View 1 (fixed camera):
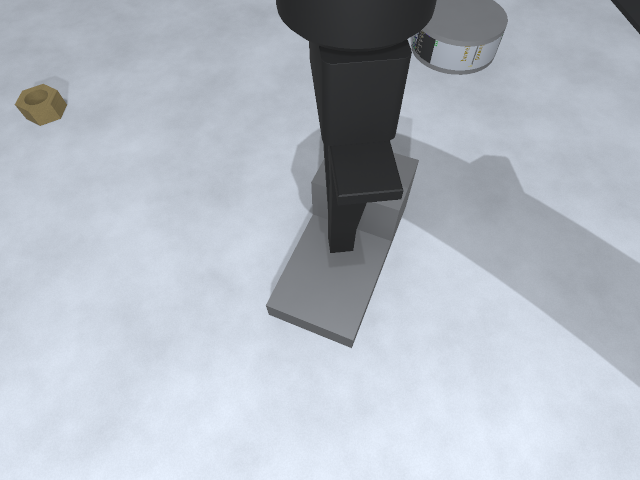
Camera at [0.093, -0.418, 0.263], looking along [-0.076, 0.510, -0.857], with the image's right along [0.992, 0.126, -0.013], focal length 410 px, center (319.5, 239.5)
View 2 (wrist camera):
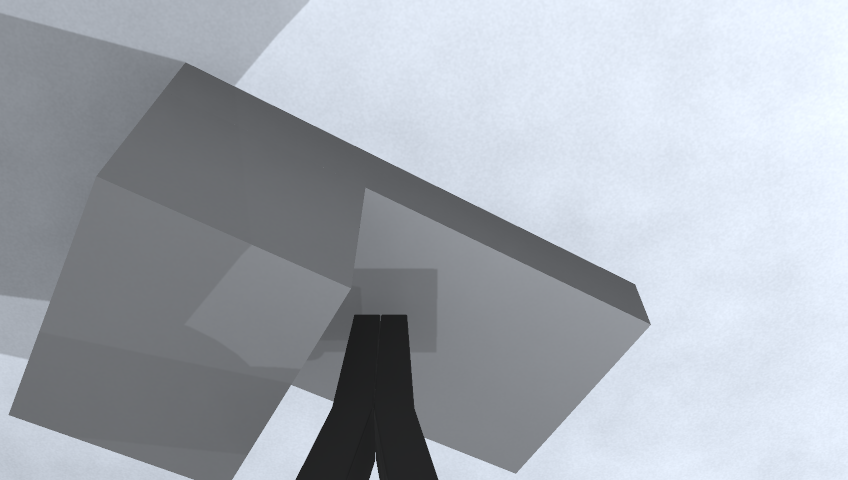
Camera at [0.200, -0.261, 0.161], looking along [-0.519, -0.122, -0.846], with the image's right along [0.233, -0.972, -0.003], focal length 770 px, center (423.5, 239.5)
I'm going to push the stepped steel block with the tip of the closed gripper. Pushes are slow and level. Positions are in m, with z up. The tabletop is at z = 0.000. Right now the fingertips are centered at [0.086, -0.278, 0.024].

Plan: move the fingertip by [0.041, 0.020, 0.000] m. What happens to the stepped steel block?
It slides, and turns counterclockwise by about 15° (seen from above).
